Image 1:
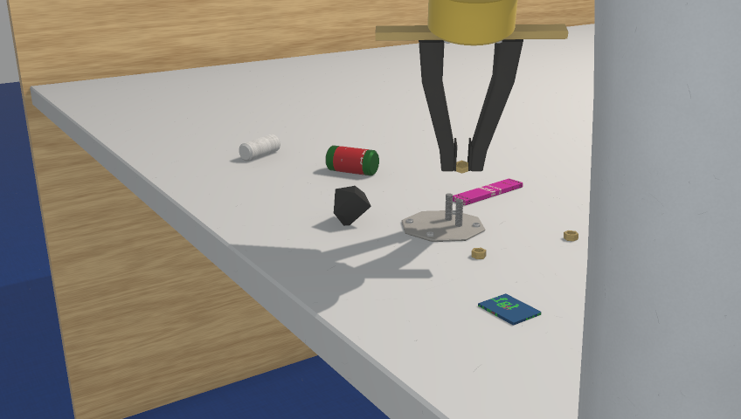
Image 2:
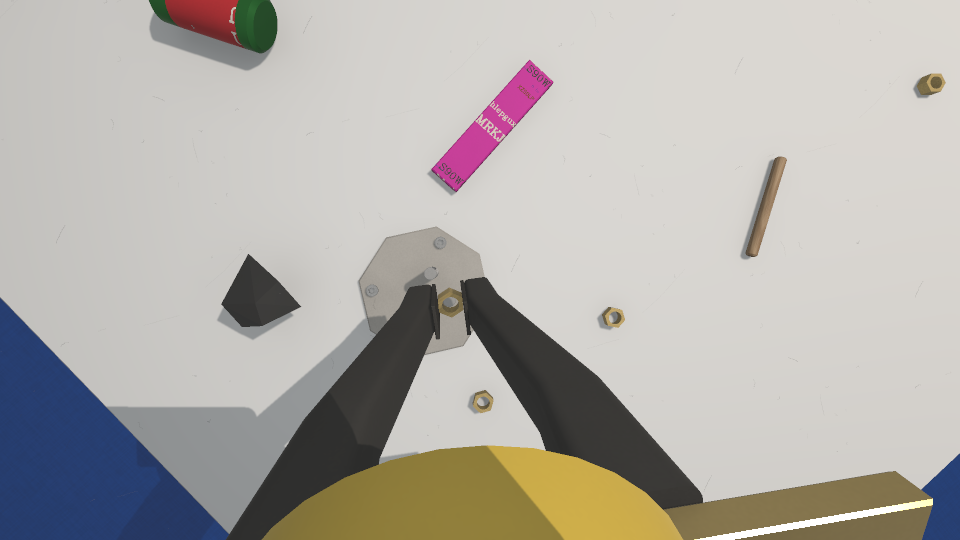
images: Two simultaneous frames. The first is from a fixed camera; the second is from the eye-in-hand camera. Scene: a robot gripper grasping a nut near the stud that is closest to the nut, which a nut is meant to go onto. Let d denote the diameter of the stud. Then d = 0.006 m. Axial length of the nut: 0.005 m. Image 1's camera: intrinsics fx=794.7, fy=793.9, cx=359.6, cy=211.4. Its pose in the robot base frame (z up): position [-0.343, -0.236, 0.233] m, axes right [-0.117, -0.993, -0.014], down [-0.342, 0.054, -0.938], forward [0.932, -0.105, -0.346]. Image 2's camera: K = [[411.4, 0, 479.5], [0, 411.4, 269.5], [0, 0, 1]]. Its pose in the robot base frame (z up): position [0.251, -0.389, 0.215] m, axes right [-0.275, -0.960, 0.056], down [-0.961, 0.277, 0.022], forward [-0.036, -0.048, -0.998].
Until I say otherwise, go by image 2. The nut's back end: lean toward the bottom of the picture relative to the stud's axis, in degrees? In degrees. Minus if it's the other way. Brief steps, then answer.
Leading end at (450, 299)
10 mm back along its center line: (450, 310)
If it were straight, that would be at (449, 302)
The difference has a component of 8.1 px toward the bottom of the picture
At about 2.61 px/mm, that's 8.1 / 2.61 = 3.1 mm
Its back end leans asin(3.1 / 10) = 18° that way, so its leading end points toward the top of the picture
Answer: 18
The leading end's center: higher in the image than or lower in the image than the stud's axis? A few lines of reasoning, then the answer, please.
Leading end at (450, 299), stud at (449, 300)
Gap along the axis ≈ 24.2 mm
Pushed straight on, it lands at (451, 294)
Its miss has a component of 5.9 px toward the top of the picture
Scale that way ≈ 2.15 px/mm
Offset = 5.9 / 2.15 = 2.7 mm
Answer: higher
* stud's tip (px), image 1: (459, 200)
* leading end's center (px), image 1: (461, 169)
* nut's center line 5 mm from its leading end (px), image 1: (462, 164)
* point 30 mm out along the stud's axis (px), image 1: (460, 163)
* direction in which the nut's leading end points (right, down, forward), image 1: [0.03, 0.78, 0.62]
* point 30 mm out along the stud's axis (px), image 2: (448, 308)
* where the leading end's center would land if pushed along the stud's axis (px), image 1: (460, 198)
